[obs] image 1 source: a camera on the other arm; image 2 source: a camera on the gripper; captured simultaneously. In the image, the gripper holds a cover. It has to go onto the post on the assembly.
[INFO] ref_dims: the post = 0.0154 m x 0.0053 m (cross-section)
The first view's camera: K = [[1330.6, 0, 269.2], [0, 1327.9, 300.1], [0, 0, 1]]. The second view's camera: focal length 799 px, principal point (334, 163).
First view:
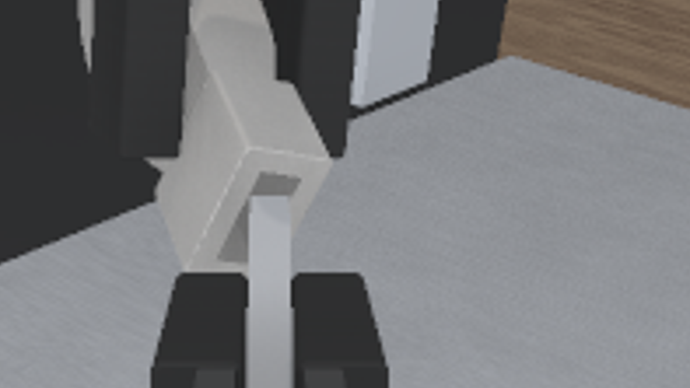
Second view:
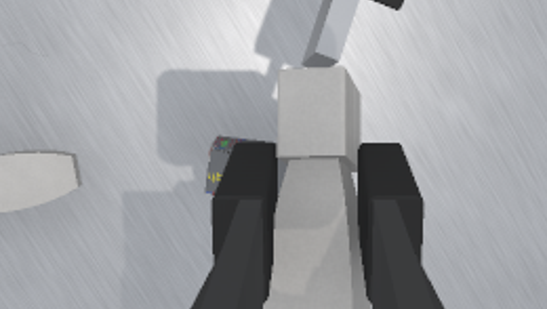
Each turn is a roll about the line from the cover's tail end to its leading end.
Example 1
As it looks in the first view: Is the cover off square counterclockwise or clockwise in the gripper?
Clockwise
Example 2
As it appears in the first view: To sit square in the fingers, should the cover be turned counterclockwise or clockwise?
Counterclockwise
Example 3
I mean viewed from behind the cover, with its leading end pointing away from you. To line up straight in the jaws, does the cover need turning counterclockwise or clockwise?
Clockwise
